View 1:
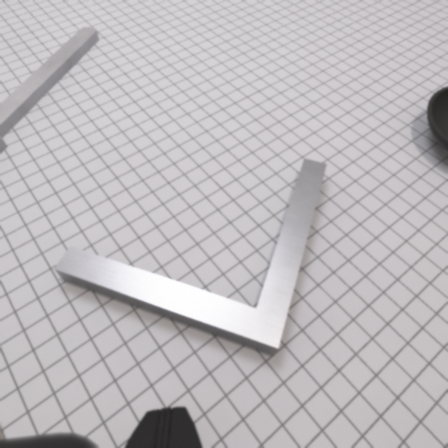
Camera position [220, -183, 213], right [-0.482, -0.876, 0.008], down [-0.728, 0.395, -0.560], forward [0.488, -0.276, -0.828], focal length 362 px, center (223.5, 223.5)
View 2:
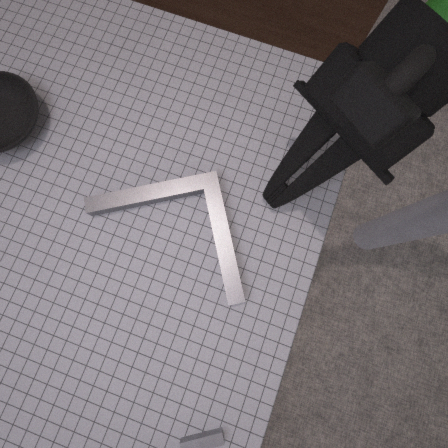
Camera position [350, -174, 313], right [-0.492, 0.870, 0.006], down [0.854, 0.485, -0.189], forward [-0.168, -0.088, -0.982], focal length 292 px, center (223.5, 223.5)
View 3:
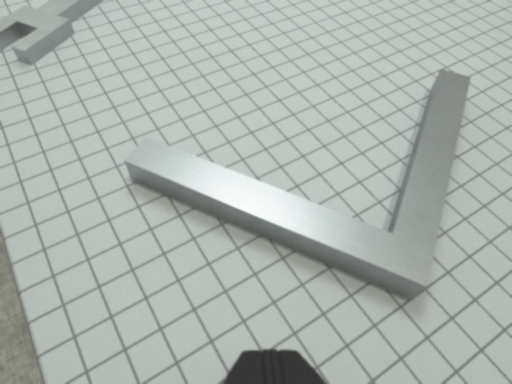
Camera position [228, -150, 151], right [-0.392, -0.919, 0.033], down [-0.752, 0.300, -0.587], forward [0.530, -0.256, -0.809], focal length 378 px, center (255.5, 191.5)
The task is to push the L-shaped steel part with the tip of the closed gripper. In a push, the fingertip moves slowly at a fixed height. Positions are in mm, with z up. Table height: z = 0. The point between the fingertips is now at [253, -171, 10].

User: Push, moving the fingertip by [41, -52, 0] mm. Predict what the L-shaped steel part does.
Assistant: It slides along with almost no turn.

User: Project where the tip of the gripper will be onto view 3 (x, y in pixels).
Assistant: [338, 215]

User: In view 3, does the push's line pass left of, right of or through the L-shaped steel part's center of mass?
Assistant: Through it

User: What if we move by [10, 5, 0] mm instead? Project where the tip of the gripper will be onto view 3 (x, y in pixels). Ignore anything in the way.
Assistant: [245, 334]
